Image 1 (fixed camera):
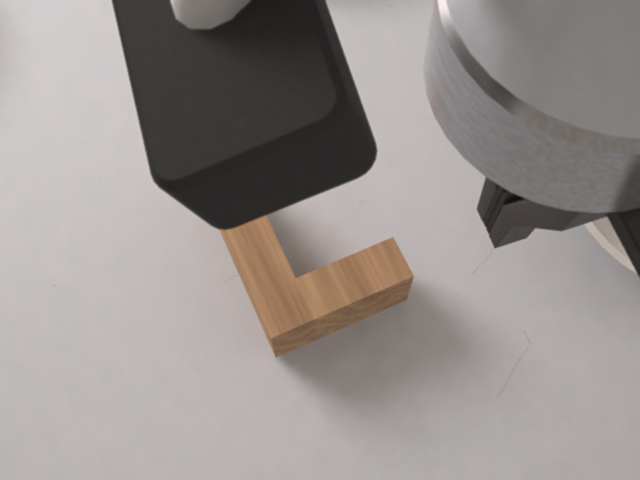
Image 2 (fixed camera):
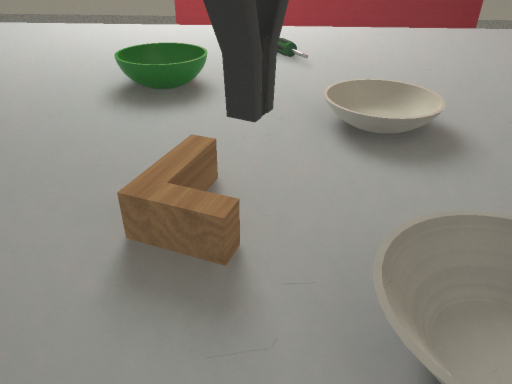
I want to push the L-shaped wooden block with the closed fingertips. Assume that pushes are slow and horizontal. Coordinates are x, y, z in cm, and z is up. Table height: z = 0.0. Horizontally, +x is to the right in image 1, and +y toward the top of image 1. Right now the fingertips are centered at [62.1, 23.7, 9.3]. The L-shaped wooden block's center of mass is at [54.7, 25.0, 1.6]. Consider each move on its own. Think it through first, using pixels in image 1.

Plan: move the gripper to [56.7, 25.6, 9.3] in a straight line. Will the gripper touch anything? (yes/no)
Path of the gripper's tip: [501, 223] to [338, 171]
Height above the table: 9.3 cm to 9.3 cm
Nothing is in the way.
Answer: no

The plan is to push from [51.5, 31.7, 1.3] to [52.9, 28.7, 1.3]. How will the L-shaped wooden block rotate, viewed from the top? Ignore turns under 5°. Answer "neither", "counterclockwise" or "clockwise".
Center of mass: [290, 267]
Path: [224, 135] to [251, 193]
Looking along the push, its line passes 0.1 cm right of the center of mass.
That leaves almost no lever to turn it.
Answer: neither
